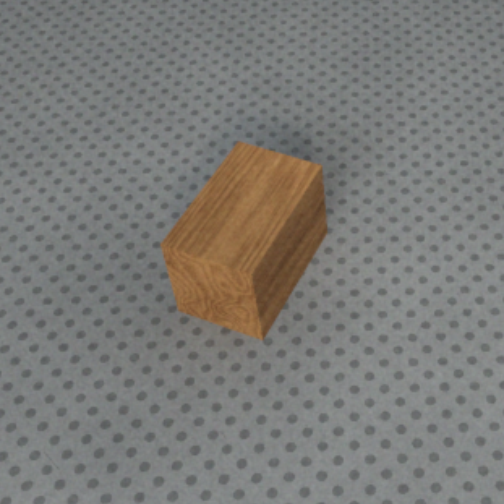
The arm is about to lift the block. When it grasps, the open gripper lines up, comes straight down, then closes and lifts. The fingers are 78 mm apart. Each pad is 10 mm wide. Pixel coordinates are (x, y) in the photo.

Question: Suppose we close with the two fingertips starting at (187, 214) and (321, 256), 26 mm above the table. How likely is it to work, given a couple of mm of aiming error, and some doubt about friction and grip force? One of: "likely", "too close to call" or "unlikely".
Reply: likely
